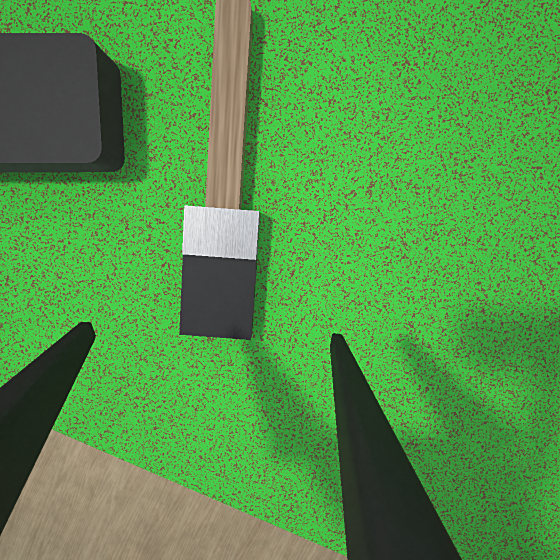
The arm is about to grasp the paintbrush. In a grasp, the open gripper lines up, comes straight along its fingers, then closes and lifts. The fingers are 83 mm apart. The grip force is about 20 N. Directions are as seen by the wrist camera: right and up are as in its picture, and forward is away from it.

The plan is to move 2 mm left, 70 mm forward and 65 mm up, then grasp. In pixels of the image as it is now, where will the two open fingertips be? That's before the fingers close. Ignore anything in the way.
(156, 190) and (309, 197)

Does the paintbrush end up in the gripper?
Yes.

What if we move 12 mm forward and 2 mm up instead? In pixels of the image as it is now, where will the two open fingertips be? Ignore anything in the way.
(109, 320) and (326, 329)

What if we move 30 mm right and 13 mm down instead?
(178, 367) and (414, 378)
